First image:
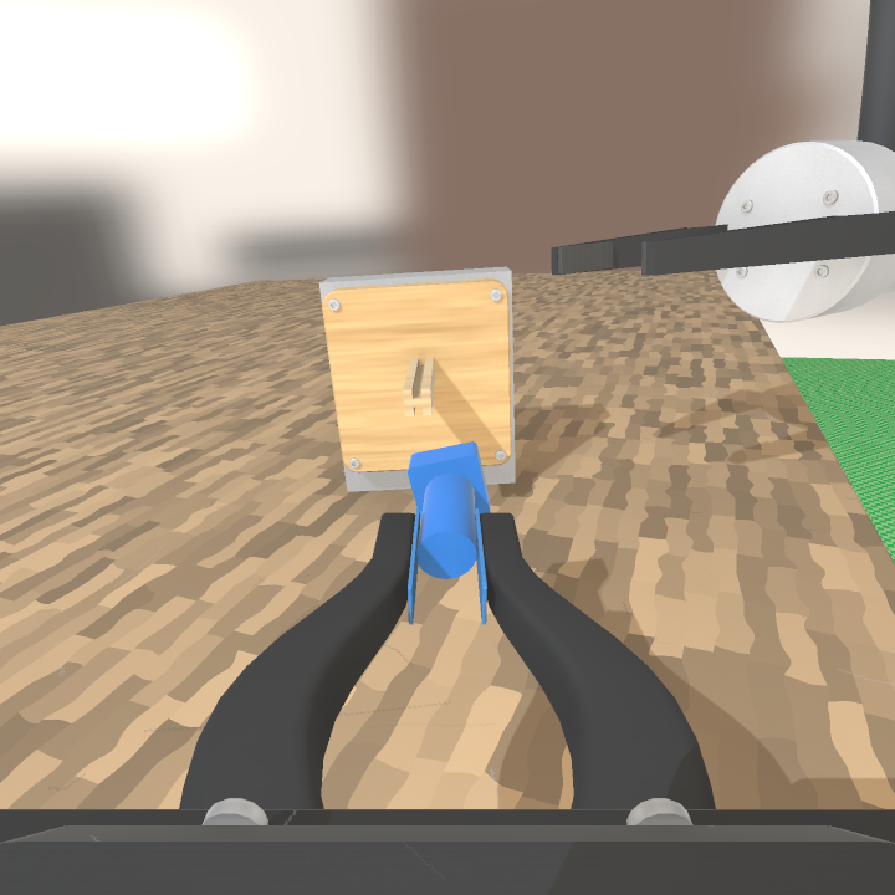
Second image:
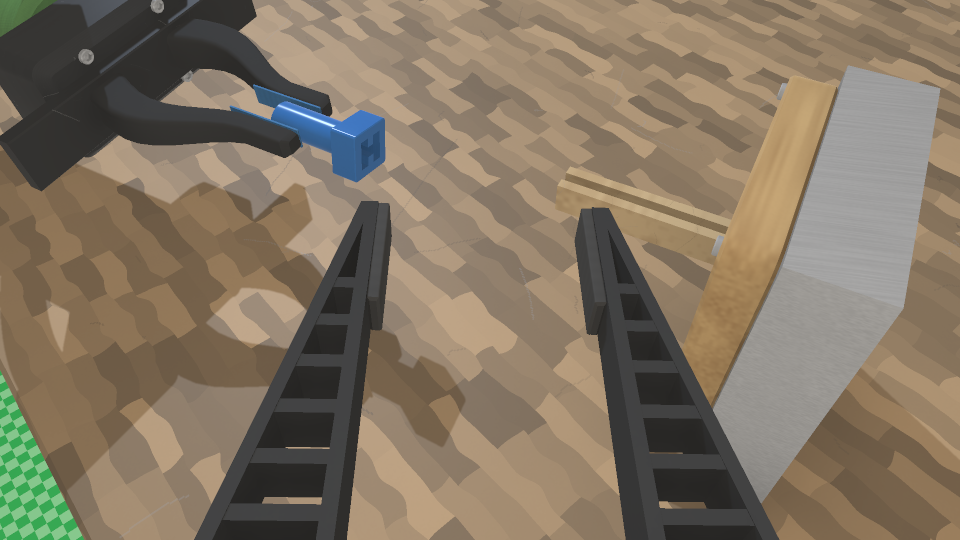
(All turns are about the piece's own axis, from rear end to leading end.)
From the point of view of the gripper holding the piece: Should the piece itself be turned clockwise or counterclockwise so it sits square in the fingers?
clockwise

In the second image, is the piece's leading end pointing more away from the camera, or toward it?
toward

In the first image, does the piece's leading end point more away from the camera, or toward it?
away
